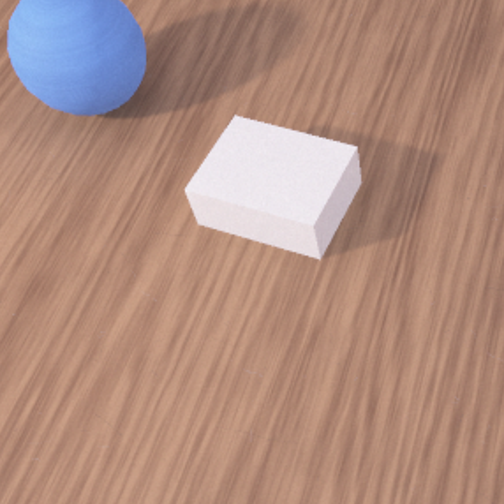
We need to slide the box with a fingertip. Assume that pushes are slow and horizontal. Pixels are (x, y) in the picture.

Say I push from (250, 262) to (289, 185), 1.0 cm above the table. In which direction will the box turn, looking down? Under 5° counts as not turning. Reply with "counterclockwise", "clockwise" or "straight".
counterclockwise
